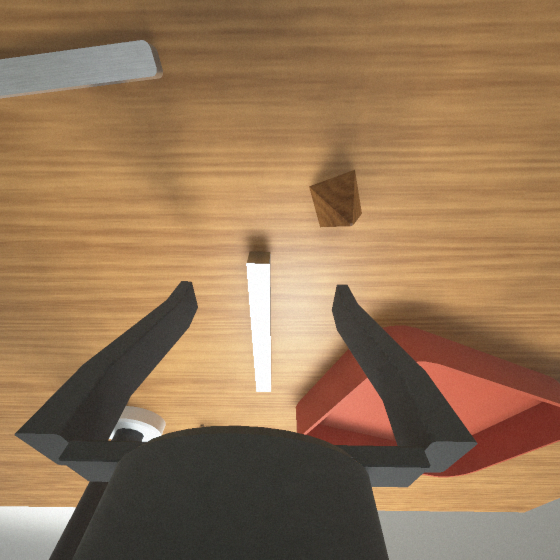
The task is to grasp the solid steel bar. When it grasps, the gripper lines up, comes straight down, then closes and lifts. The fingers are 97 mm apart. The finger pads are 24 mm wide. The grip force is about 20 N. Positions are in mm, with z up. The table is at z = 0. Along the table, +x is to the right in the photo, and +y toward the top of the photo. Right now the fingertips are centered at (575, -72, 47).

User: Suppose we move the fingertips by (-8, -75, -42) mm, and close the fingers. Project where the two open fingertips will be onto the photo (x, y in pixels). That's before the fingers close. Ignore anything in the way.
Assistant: (214, 325) and (308, 327)

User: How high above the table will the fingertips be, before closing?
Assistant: 5 mm

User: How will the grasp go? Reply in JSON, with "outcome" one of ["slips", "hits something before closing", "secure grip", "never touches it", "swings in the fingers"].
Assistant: {"outcome": "secure grip"}

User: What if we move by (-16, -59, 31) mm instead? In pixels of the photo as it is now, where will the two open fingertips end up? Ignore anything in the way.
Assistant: (176, 384) and (308, 386)

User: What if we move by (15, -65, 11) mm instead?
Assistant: (226, 366) and (344, 368)

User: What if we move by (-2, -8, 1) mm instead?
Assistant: (194, 304) and (329, 307)

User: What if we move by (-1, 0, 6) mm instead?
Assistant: (190, 300) and (333, 303)
